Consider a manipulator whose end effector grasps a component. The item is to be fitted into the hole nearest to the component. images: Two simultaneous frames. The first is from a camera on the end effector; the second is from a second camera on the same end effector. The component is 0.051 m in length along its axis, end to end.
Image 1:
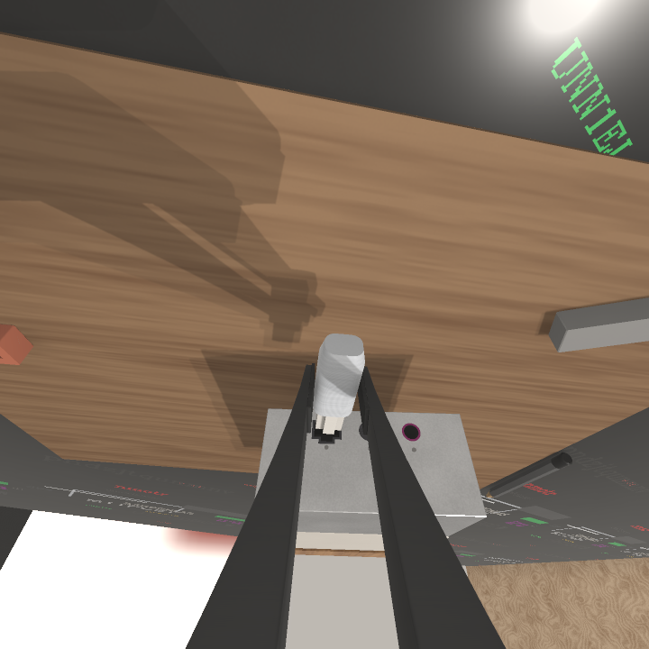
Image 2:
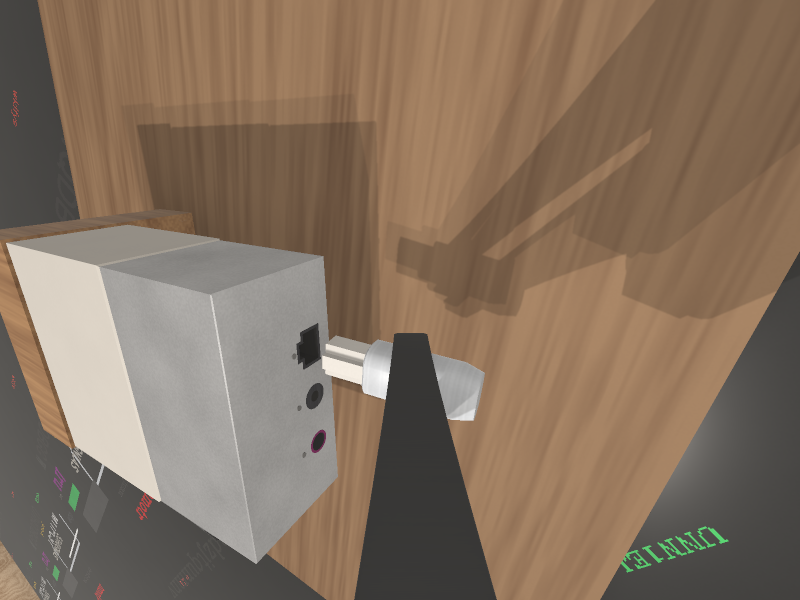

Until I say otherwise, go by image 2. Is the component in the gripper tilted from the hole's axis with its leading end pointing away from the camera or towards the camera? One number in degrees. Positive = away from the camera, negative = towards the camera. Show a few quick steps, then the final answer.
If it were straight, the component would be seen about 55° from end-on
It's seen about 66° from end-on
Its tail end leans 66 - 55 = 11° away from the camera, so its leading end points towards the camera
Answer: -11
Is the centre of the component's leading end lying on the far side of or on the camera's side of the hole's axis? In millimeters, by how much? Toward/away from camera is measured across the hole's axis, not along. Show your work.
Image 2: leading end at (330, 354), hole at (310, 346)
Image 1: leading end at (328, 423), hole at (326, 429)
Let g be the gap along the axis, d the offset away from image 2's camera, and s the offset downward in image 2
s ≈ 0.8 mm
In image 2 it looks 7.0 mm out along the axis: 0.79 g + 0.61 d = 7.0
In image 1 it looks 0.5 mm across the axis (right is positive): 0.55 d + 0.84 s = 0.5
Solving: g = 9.1 mm, d = -0.3 mm
Answer: 0.3 mm to the camera's side
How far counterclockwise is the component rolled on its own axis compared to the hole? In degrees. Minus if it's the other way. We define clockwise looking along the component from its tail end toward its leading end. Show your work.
Across its leading end, its midline runs from (329, 369) to (330, 339)
Matched to the hole, that would run from (329, 369) to (330, 339)
So it's rolled about 0°
Answer: 0
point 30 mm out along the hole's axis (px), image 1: (327, 400)
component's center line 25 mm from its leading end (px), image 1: (335, 389)
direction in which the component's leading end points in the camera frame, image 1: [-0.11, 0.75, 0.65]
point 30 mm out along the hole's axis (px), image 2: (384, 367)
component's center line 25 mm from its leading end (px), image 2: (398, 373)
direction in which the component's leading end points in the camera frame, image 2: [-0.93, -0.21, 0.30]
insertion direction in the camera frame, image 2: [-0.87, -0.17, 0.47]
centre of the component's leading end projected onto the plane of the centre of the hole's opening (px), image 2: (309, 348)
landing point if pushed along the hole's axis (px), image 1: (327, 431)
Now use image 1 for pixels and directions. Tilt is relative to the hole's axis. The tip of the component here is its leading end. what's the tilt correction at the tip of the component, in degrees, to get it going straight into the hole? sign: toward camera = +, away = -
-9°
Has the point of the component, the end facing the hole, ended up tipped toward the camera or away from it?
Toward the camera
